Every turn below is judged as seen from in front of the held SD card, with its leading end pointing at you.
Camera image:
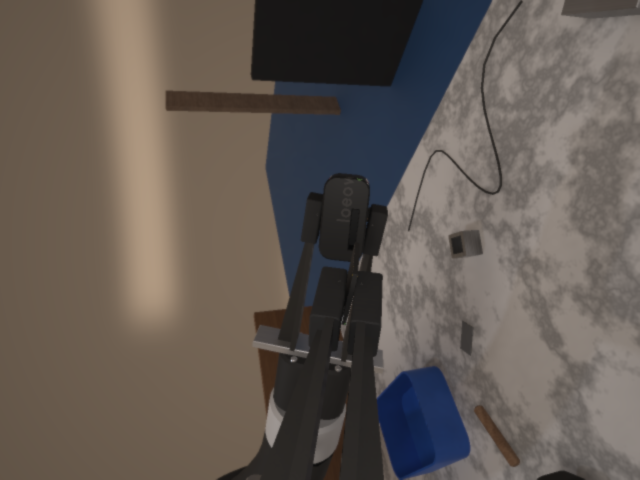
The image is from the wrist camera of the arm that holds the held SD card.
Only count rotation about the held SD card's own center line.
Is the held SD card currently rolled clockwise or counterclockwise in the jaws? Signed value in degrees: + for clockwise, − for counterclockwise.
-6
